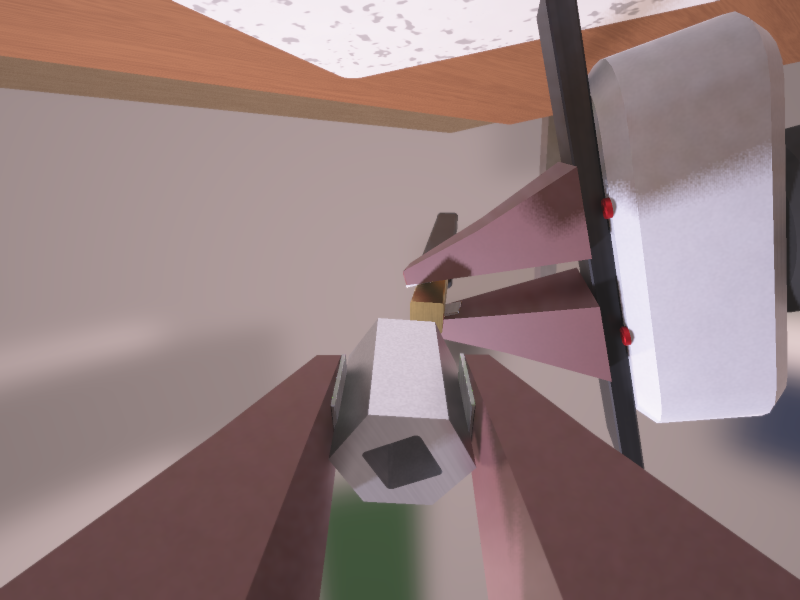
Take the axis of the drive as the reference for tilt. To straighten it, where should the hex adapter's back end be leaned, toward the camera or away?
It should be leaned toward the camera.

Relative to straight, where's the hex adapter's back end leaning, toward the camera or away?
It's leaning away from the camera.

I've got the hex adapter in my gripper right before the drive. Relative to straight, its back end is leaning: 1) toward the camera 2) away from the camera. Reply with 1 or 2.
2

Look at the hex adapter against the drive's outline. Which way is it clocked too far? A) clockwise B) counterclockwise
B

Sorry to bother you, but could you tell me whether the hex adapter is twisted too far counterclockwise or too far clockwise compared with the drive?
Counterclockwise

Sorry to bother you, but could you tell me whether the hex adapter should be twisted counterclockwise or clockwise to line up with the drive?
Clockwise

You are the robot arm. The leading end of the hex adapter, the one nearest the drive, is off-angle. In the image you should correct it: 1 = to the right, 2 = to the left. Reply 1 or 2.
1

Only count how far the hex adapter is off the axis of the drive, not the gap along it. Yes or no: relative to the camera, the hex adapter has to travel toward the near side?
No

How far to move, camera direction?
2 mm away from the camera.

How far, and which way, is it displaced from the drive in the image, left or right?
3 mm left

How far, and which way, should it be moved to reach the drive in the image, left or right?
3 mm right

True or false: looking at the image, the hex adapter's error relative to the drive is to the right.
False
